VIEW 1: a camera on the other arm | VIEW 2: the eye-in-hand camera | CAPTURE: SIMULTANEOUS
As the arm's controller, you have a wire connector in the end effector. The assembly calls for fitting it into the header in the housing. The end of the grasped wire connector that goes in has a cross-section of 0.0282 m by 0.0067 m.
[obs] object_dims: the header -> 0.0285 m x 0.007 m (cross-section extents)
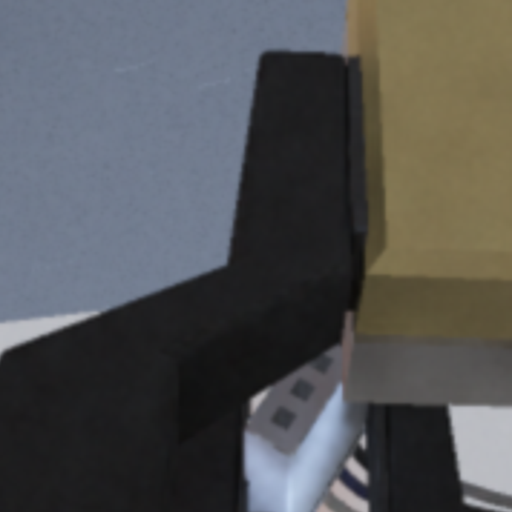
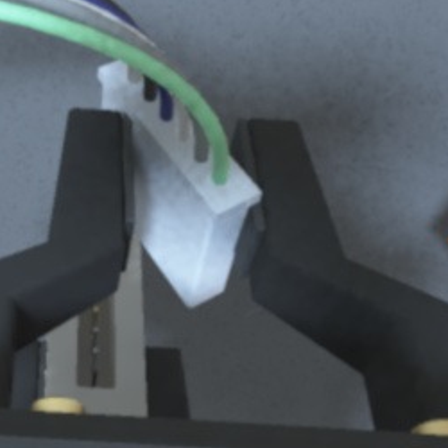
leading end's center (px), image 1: (329, 348)
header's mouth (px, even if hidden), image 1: (423, 228)
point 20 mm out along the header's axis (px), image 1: (401, 322)
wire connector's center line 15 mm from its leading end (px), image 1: (325, 409)
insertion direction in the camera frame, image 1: [0.04, -0.67, -0.74]
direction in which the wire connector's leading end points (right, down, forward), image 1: [0.01, -0.70, -0.71]
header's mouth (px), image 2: (96, 315)
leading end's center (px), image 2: (156, 231)
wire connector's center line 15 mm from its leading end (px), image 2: (166, 175)
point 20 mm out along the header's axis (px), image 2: (105, 253)
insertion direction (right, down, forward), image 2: [-0.04, 0.71, 0.70]
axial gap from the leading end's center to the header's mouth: 27.0 mm
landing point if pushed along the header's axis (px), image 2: (137, 317)
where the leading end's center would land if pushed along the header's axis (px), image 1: (349, 225)
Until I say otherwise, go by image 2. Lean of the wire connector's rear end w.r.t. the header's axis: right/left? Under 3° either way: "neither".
neither
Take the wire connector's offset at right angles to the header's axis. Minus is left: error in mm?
7.6 mm
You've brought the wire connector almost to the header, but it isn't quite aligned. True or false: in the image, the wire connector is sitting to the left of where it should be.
False
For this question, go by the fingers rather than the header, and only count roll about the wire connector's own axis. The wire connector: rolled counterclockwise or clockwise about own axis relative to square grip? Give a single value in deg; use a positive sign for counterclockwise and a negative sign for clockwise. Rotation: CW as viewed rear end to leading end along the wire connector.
+31
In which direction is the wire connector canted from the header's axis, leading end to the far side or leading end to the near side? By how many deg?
3° to the far side
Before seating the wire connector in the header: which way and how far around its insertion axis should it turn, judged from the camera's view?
clockwise 31°
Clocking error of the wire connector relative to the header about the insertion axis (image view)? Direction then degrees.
CCW 31 deg
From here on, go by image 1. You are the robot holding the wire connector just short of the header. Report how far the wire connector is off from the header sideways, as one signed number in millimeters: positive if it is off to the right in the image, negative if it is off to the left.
-7.6 mm
